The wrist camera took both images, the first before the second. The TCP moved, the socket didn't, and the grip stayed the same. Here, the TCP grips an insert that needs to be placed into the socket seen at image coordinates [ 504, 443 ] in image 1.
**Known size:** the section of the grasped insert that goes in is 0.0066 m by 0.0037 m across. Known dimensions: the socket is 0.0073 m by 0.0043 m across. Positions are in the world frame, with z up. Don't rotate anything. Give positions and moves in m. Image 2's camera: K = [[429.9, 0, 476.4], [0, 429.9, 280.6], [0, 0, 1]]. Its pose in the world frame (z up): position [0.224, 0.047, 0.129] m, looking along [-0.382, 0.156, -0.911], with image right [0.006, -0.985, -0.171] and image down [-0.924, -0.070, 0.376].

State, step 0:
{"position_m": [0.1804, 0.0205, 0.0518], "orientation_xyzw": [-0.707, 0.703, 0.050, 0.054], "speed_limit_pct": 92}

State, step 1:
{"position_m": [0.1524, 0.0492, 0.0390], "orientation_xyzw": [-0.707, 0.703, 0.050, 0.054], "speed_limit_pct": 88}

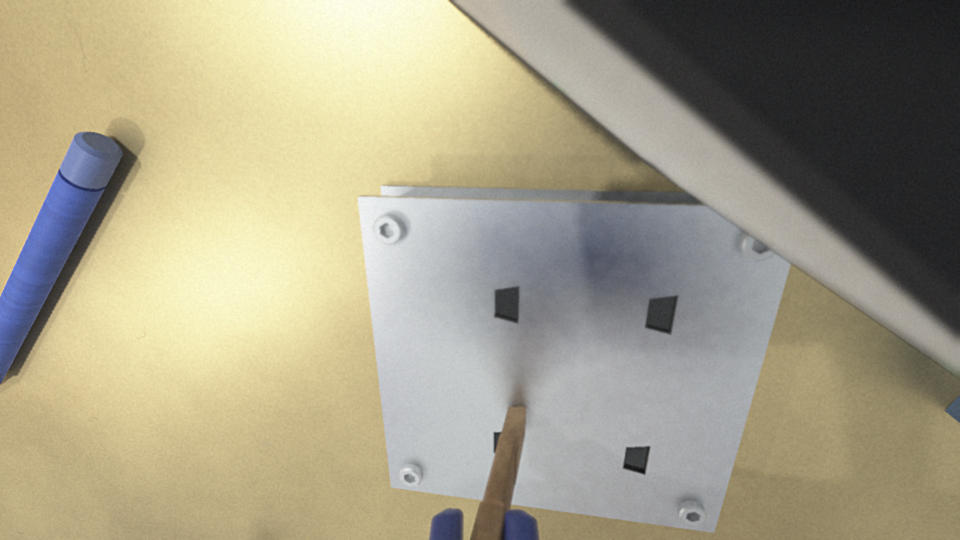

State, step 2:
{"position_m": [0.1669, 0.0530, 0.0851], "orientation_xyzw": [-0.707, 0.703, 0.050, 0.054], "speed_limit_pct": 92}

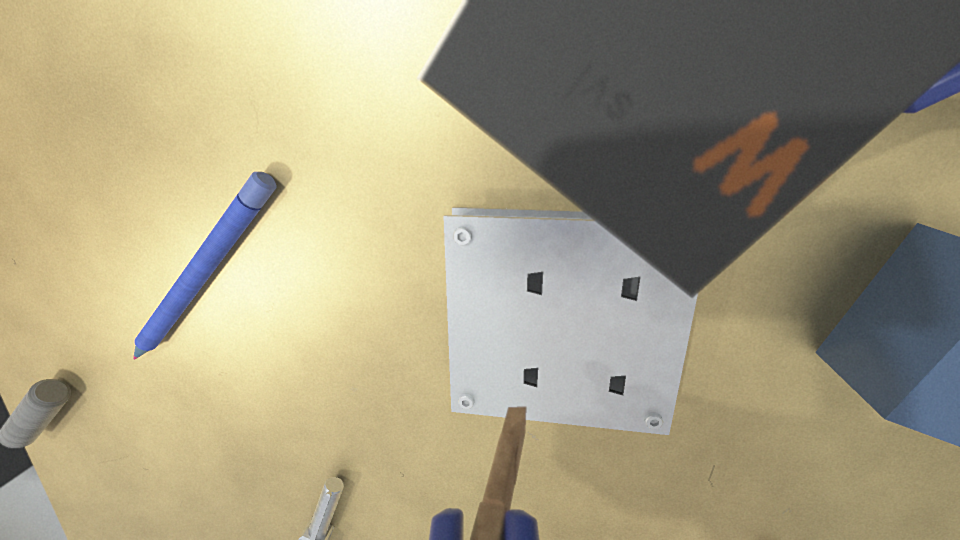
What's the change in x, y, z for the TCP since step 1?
[0.0145, 0.0038, 0.0461]
